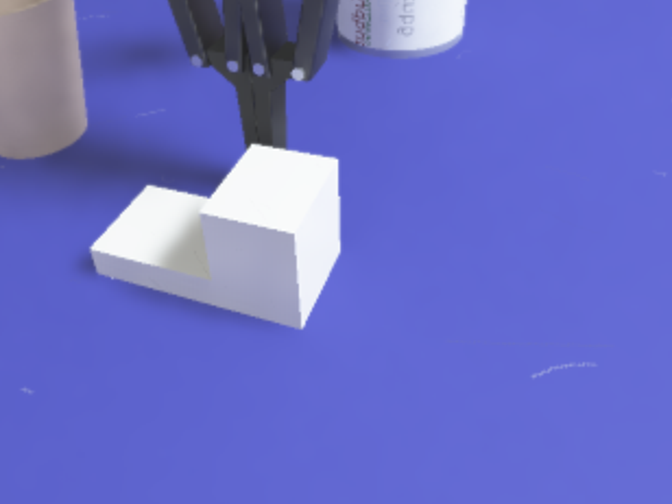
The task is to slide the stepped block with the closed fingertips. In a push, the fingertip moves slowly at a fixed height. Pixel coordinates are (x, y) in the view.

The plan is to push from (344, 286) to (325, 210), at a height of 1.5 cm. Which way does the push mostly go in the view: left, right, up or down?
up

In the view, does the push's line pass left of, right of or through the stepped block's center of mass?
Right of it

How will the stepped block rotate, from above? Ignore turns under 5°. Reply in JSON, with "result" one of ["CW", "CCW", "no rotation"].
{"result": "CCW"}
